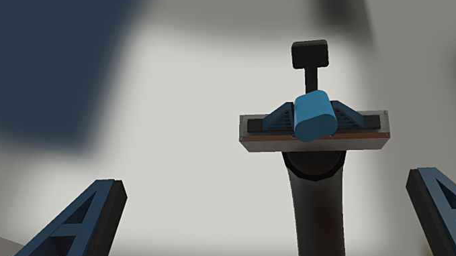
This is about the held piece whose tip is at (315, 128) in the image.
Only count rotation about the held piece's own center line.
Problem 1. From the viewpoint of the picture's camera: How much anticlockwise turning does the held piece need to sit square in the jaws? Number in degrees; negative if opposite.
-16
